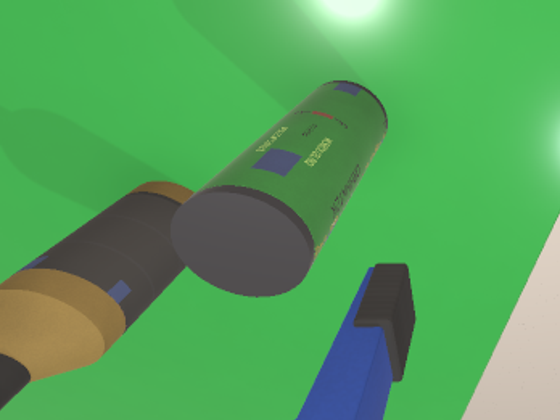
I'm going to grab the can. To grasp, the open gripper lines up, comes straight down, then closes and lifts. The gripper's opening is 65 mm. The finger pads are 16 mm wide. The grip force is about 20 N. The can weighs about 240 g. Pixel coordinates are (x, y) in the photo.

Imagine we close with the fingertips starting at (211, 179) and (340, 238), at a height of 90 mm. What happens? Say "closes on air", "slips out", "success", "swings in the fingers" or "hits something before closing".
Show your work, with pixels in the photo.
Way in: clear.
The fingers overlap it by 44 mm from their tips.
Width at the pads: 51 mm
Once gripped, the pads press on it about 15° from head-on.
Weight: about 240 g
Center of mass: (308, 167), 15 mm horizontally from the middle of where it's gripped
The pads can hold that.
Answer: success
